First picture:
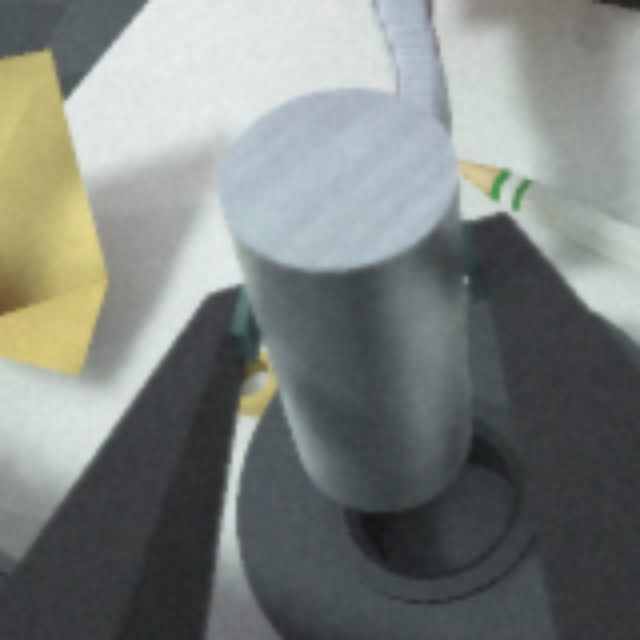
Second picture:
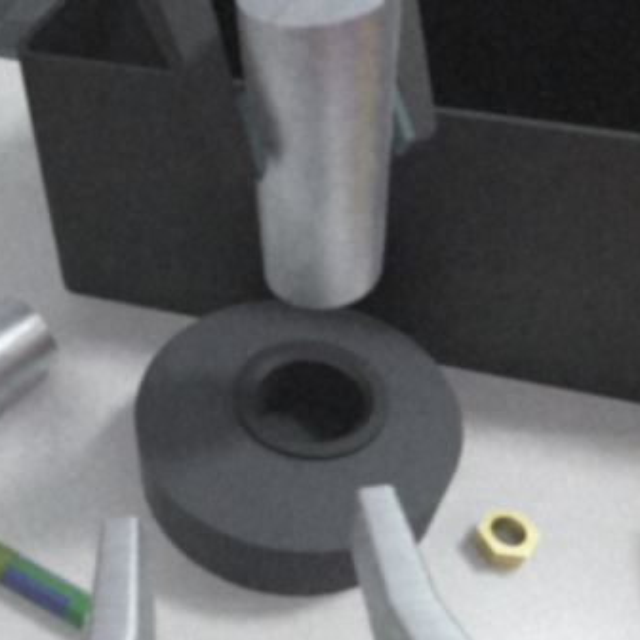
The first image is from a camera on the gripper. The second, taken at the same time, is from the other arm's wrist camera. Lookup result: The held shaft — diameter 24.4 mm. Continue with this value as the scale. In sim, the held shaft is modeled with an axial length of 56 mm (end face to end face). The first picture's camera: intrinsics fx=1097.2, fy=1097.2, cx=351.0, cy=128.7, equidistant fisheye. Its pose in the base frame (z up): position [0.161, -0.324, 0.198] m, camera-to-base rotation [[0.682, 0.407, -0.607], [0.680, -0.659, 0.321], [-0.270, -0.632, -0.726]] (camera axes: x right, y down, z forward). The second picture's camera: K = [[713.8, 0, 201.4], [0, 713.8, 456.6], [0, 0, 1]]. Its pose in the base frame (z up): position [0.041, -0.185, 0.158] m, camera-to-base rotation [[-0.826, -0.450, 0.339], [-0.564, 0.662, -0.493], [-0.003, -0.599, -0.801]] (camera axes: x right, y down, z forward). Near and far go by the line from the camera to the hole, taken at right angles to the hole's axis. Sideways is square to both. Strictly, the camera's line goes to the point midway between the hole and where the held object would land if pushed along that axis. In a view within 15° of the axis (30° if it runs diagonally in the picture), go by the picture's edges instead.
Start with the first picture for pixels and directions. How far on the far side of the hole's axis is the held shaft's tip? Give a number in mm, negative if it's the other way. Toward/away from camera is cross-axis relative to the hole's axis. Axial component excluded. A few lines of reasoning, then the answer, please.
The first picture: tip at (384, 434), hole at (432, 493)
The second picture: tip at (322, 265), hole at (310, 394)
Let g be the gap along the axis, d the offset away from the first picture's camera, and s the offset to the right in the first picture
s ≈ -1.6 mm
In the first picture it looks 10.7 mm out along the axis: 0.41 g + 0.91 d + 0.01 s = 10.7
In the second picture it looks 27.2 mm out along the axis: 0.68 g - 0.48 d - 0.56 s = 27.2
Solving: g = 35.7 mm, d = -4.3 mm
Final answer: -4.3
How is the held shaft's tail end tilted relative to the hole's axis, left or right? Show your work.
Tip at (384, 434)
50 mm back along its center line: (344, 210)
If it were straight, that would be at (267, 237)
The difference has a component of 79.9 px right
At about 9.53 px/mm, that's 79.9 / 9.53 = 8.4 mm
Its tail end leans asin(8.4 / 50) = 10° that way, so its tip points left
Final answer: right
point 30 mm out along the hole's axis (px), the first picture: (390, 421)
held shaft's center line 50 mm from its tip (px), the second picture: (318, 23)
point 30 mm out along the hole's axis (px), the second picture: (327, 301)
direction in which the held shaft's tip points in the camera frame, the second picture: [0.15, 0.53, 0.84]
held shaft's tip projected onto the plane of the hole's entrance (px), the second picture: (303, 380)
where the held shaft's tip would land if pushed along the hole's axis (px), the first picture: (436, 518)
